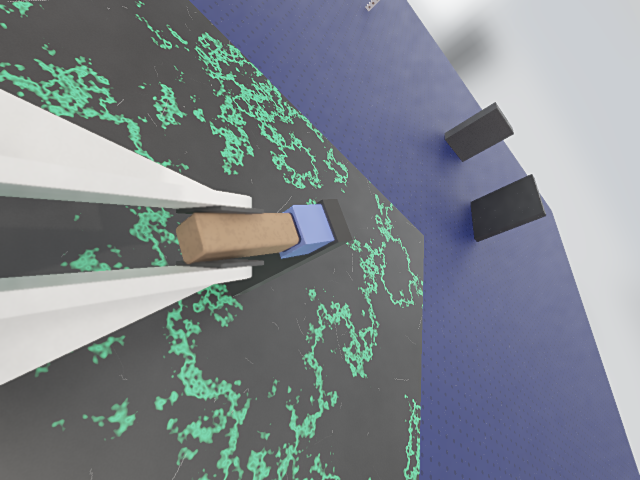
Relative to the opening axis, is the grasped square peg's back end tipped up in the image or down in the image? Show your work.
Tip at [284, 232]
30 mm back along its center line: [224, 236]
If it were straight, that would be at [221, 239]
The difference has a component of 2.5 px up in the image
At about 2.9 px/mm, that's 2.5 / 2.9 = 0.9 mm
Its back end leans asin(0.9 / 30) = 2° that way, so its tip points down in the image
Answer: up
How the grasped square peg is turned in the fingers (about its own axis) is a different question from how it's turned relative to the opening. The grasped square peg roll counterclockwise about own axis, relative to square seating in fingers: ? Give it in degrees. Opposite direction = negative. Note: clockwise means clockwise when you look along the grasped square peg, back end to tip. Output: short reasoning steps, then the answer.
Across its tip, its midline runs from [280, 219] to [289, 246]
Square in the fingers, that would run from [284, 218] to [285, 247]
So it's rolled about 21° counterclockwise
Answer: 21
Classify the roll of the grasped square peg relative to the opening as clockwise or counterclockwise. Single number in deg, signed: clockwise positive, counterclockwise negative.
1
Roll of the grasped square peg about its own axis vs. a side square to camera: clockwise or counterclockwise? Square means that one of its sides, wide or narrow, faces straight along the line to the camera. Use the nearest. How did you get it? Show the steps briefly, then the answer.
Across its tip, its midline runs from [280, 219] to [289, 246]
Square to the camera, that would run from [283, 218] to [285, 247]
So it's rolled about 19° counterclockwise
Answer: counterclockwise
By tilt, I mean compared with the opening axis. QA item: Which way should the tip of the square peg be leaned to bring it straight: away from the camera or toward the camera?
The tip should be leaned 3° toward the camera.
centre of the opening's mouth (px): [286, 232]
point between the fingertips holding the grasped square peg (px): [240, 237]
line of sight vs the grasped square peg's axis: 44°
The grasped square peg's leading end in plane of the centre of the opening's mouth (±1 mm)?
yes
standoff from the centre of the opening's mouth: 0.9 mm
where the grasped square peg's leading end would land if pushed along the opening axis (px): [286, 232]
